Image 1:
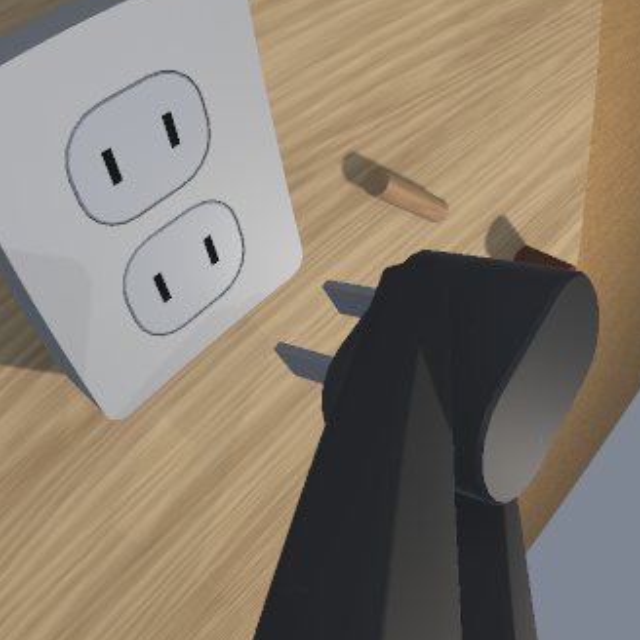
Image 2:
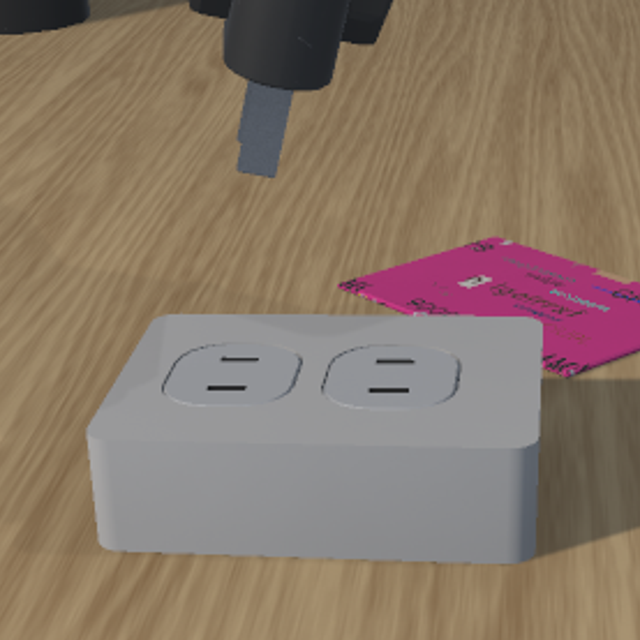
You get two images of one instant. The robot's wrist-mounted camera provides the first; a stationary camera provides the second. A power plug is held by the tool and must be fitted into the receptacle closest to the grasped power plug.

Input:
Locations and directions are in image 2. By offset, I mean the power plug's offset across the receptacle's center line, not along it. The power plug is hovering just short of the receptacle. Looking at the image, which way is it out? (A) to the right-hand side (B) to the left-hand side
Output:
A
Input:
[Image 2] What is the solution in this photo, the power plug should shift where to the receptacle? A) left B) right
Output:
A
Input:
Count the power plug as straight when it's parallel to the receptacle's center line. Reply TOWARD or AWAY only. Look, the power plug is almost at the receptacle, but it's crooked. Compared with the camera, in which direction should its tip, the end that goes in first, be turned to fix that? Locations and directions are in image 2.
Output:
TOWARD
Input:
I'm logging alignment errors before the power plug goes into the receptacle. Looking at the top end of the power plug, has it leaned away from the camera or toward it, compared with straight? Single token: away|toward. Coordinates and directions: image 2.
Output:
toward
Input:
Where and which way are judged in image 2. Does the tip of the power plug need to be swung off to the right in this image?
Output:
Yes.
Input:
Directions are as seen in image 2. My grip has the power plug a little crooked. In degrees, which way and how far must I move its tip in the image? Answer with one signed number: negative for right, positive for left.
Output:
-14°
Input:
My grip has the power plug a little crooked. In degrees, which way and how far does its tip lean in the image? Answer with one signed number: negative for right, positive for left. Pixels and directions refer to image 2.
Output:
14°
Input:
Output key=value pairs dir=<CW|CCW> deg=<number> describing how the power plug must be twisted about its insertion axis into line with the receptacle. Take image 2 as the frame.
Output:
dir=CW deg=10
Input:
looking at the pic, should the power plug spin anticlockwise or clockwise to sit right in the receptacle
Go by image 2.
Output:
clockwise
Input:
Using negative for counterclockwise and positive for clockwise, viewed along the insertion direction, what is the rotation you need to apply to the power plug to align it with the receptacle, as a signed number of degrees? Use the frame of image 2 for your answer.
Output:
+10°
